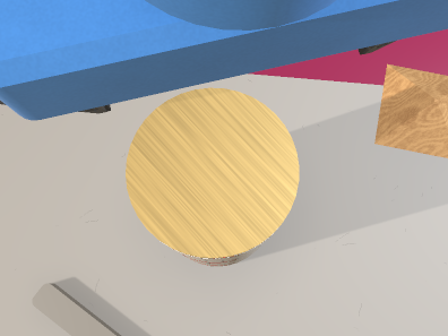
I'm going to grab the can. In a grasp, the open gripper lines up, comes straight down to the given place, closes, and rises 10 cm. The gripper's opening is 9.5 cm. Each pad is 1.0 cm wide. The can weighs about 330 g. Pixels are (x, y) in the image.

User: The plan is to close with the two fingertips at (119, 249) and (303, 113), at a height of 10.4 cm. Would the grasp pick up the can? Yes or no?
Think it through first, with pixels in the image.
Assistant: Way in: clear.
The fingers overlap it by 1.8 cm from their tips.
Width at the pads: 6.5 cm
Once gripped, the pads press on it head-on.
Weight: about 330 g
Center of mass: (215, 195), 0.0 cm horizontally from the middle of where it's gripped
The pads can hold that.
Answer: Yes
